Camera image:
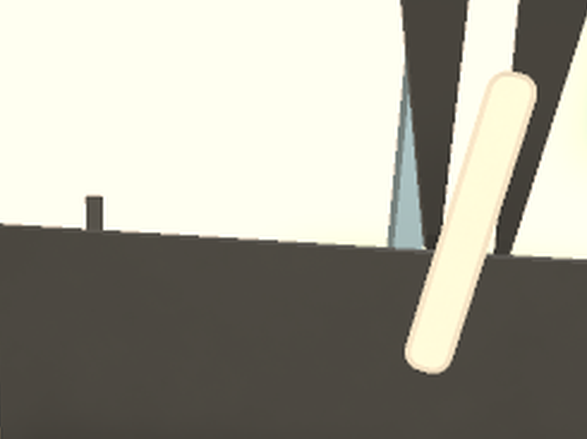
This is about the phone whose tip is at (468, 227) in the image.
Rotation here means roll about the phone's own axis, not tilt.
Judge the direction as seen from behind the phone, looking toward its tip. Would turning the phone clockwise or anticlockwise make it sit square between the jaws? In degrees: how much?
10.7 degrees clockwise
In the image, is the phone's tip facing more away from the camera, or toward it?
Toward
